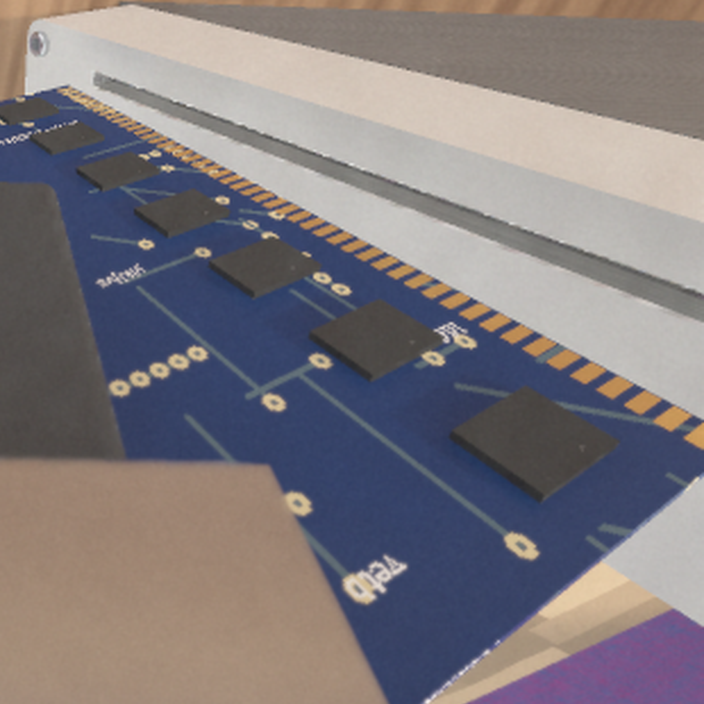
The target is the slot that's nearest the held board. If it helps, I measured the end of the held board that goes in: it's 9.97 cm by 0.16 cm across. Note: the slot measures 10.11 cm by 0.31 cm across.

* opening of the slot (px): (311, 161)
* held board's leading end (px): (261, 191)
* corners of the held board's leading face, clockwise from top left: (76, 88), (701, 417), (691, 429), (76, 95)
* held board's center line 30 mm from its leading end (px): (90, 250)
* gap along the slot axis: 15.8 mm
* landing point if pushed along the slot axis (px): (323, 165)
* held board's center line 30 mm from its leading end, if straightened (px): (111, 252)
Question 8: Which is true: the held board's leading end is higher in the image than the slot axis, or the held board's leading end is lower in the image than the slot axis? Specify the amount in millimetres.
lower, 1.3 mm
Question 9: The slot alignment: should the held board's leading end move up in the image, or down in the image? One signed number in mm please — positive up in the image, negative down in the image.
1.3
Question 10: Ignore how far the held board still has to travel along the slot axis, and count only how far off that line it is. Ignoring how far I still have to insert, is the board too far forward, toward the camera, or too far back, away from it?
It's too far forward.
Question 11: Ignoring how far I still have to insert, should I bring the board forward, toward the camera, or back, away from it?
I should bring it back.
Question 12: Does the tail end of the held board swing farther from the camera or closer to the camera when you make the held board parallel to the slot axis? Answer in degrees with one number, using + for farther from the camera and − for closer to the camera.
-8
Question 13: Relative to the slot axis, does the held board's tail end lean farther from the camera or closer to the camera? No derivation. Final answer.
farther
